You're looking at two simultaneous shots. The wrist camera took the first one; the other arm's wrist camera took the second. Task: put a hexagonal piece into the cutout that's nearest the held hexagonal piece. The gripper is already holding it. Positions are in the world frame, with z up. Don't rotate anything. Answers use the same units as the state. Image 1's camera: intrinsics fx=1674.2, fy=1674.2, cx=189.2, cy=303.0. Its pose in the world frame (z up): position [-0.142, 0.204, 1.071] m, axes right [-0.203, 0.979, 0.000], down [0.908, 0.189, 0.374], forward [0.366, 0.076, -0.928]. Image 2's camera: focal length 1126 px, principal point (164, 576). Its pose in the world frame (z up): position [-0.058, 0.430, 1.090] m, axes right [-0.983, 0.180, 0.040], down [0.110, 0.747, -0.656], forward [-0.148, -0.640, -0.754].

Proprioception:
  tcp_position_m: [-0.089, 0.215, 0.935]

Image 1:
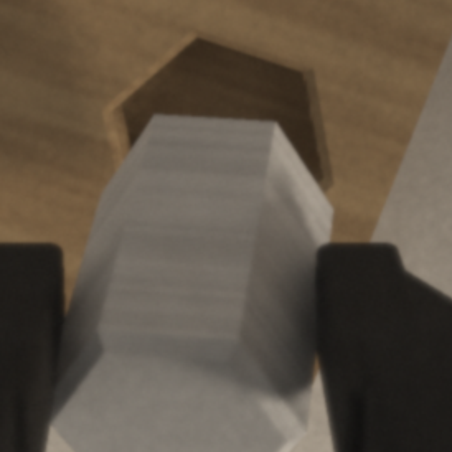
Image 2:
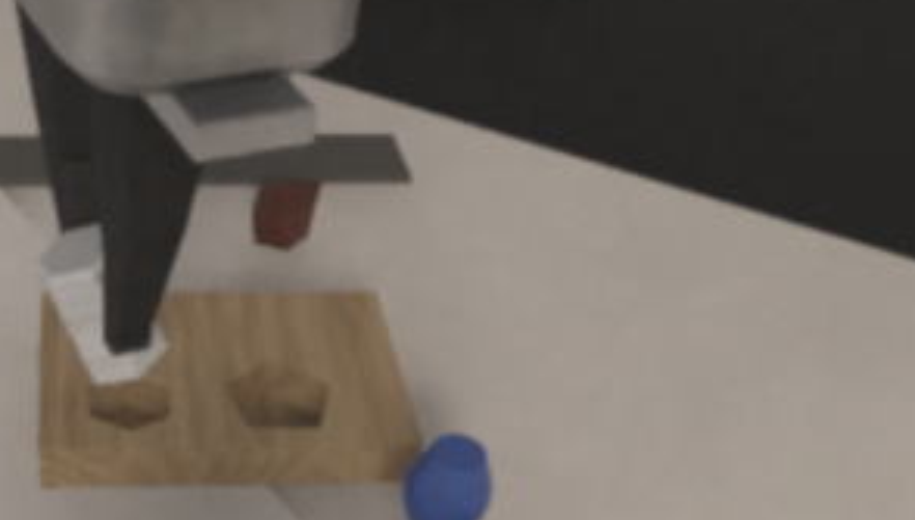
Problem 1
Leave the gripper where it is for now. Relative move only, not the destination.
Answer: [0.000, 0.000, 0.000]
